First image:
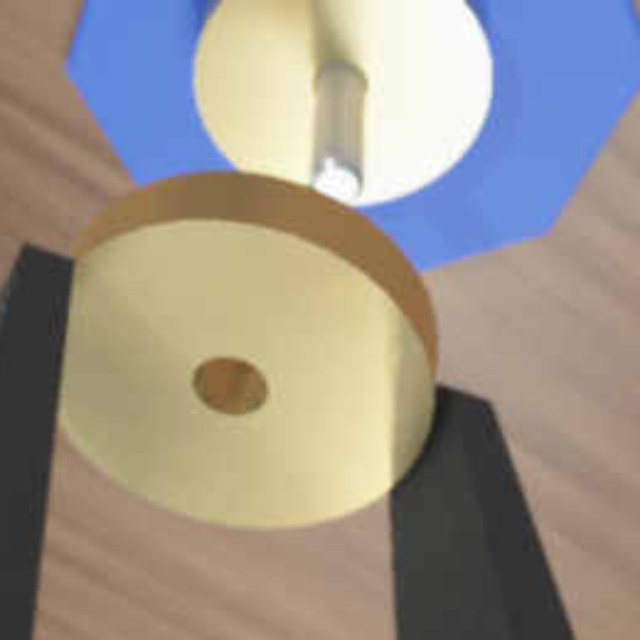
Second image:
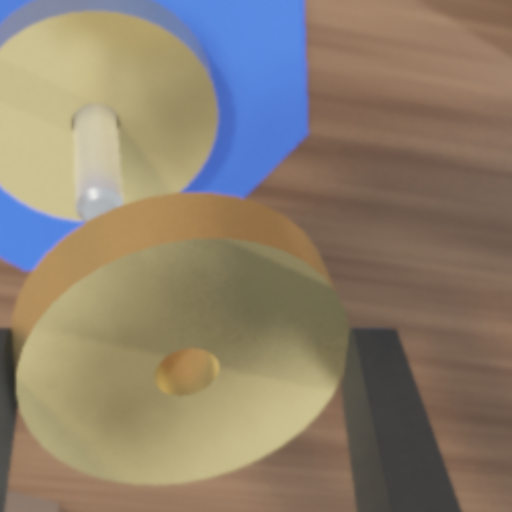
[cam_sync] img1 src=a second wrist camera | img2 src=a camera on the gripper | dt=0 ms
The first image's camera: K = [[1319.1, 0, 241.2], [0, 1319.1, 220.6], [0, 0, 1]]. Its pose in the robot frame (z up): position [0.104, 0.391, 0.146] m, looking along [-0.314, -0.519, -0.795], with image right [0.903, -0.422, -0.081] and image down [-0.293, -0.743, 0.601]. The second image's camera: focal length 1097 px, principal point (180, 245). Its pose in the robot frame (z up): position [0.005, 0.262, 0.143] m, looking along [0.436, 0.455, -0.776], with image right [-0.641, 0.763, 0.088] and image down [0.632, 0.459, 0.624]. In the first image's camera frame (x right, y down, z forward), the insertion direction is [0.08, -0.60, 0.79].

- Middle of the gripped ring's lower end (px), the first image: (245, 329)
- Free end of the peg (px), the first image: (336, 186)
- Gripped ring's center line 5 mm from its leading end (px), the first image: (236, 365)
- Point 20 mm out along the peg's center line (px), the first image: (331, 309)
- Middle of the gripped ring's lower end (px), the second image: (172, 322)
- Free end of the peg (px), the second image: (99, 211)
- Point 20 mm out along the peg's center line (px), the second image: (105, 317)
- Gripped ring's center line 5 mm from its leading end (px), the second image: (181, 353)
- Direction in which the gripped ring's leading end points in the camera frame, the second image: [-0.19, -0.61, 0.77]
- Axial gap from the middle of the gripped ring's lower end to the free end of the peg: 24.4 mm
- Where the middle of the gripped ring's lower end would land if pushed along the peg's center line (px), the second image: (157, 191)
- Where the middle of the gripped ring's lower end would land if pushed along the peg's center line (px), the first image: (263, 177)

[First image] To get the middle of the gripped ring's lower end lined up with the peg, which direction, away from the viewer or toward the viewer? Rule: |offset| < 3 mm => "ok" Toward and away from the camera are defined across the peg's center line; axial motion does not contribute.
ok
